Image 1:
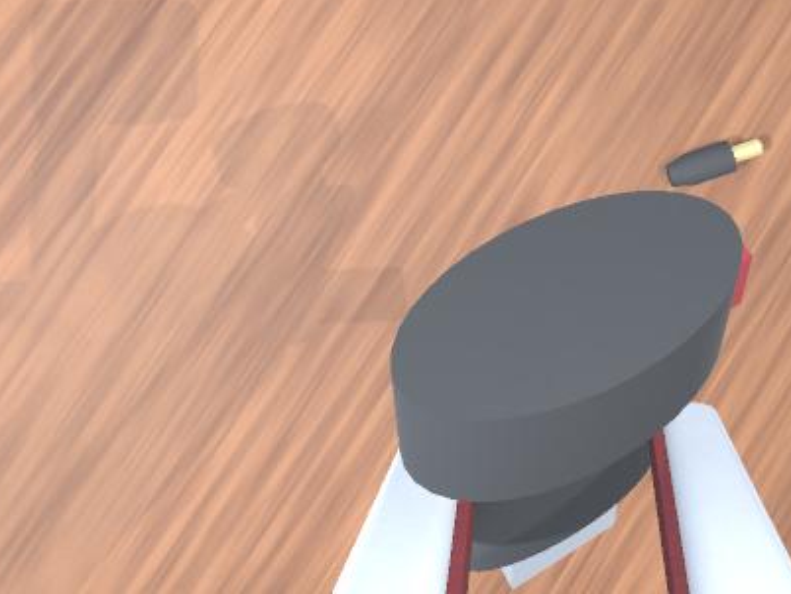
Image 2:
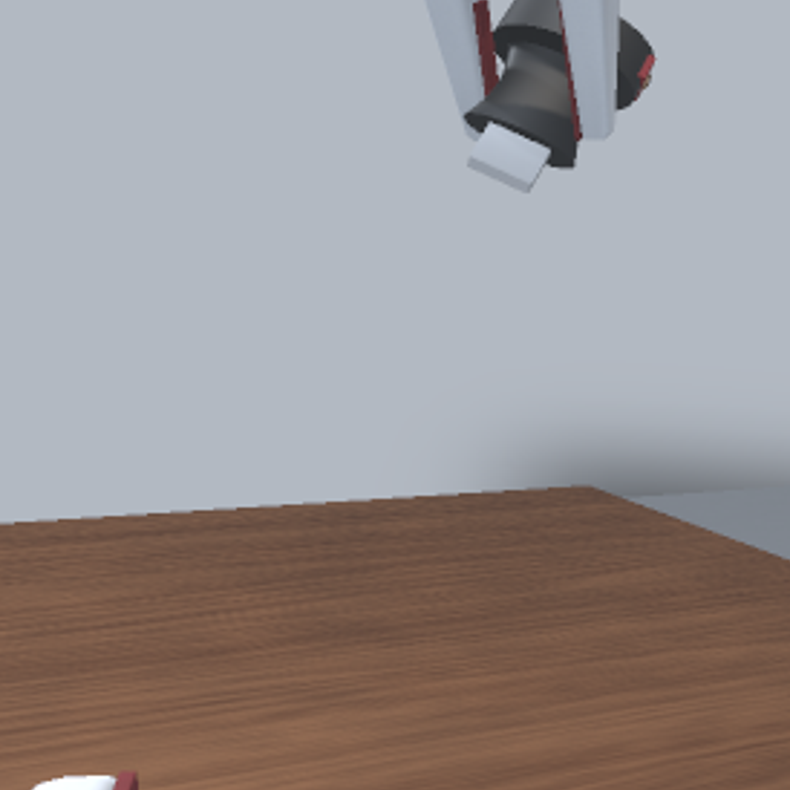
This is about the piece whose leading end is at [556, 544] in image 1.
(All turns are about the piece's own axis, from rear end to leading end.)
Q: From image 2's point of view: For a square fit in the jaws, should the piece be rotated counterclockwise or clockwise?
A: Counterclockwise
